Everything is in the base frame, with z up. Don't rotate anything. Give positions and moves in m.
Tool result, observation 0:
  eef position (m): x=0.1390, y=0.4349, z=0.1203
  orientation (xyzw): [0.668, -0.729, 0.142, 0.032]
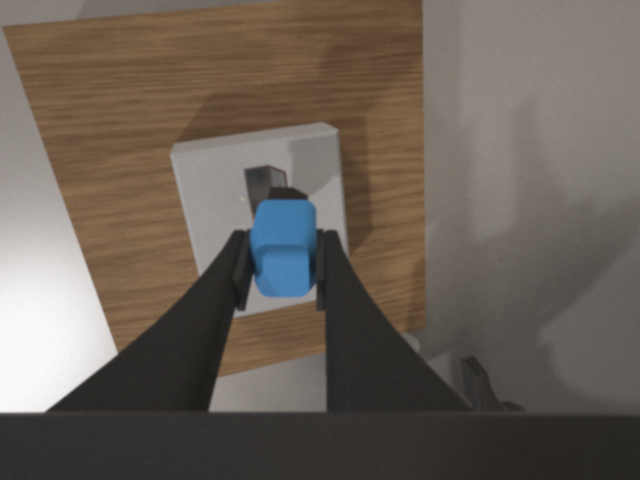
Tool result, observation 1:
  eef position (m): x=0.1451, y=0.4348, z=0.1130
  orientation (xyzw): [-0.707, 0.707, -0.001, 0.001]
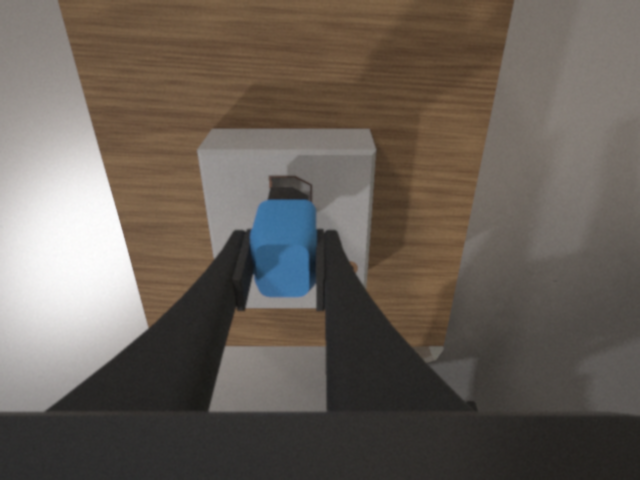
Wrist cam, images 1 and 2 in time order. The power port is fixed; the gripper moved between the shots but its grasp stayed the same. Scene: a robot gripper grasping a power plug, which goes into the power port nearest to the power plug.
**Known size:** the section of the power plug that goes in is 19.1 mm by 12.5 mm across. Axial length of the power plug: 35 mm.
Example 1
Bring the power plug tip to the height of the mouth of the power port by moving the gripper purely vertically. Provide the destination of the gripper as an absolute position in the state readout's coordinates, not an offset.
x=0.1451, y=0.4348, z=0.1066
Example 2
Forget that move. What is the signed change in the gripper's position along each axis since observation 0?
x=0.0061, y=-0.0001, z=-0.0073
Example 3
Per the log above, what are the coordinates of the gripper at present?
x=0.1451, y=0.4348, z=0.1130
